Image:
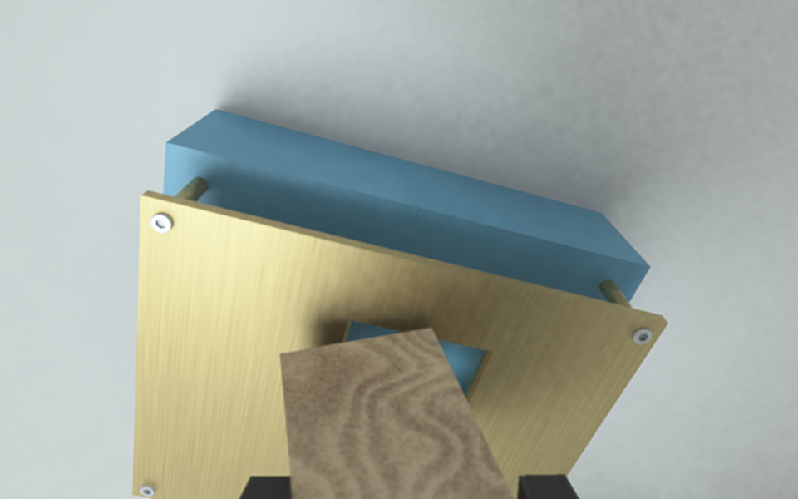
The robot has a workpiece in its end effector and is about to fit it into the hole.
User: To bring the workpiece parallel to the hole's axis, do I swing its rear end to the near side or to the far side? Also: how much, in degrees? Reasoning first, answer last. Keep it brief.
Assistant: If it were straight, the workpiece would be seen about 44° from end-on
It's seen about 49° from end-on
Its rear end leans 49 - 44 = 5° to the far side, so its tip points to the near side
Answer: Near side, 5°

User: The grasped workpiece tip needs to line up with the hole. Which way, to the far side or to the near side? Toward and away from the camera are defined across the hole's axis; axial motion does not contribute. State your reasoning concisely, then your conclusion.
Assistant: Tip at [359, 389], hole at [401, 390]
Gap along the axis ≈ 6.4 mm
Pushed straight in, it lands at [361, 374]
Its miss has a component of 14.6 px to the near side
Scale that way ≈ 2.54 px/mm
Offset = 14.6 / 2.54 = 5.7 mm
Answer: Far side

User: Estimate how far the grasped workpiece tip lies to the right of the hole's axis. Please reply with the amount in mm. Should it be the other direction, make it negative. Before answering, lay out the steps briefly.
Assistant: Tip at [359, 389], hole at [401, 390]
Gap along the axis ≈ 6.4 mm
Pushed straight in, it lands at [361, 374]
Its miss has a component of 41.4 px left
Scale that way ≈ 3.37 px/mm
Offset = 41.4 / 3.37 = 12.3 mm
Answer: -12.3

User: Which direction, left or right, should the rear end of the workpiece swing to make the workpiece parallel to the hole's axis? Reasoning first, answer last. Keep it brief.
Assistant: Tip at [359, 389]
30 mm back along its center line: [384, 486]
If it were straight, that would be at [350, 484]
The difference has a component of 33.8 px right
At about 4.34 px/mm, that's 33.8 / 4.34 = 7.8 mm
Its rear end leans asin(7.8 / 30) = 15° that way, so its tip points left
Answer: Left

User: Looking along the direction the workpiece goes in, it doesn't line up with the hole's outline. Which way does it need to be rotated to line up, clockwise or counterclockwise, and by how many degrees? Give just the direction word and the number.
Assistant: clockwise 15

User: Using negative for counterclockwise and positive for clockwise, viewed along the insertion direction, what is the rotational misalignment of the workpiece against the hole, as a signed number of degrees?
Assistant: -15°
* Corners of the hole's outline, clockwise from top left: [351, 323], [488, 353], [445, 447], [322, 423]
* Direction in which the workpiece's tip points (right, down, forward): [-0.26, -0.53, 0.81]
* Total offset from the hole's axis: 13.6 mm
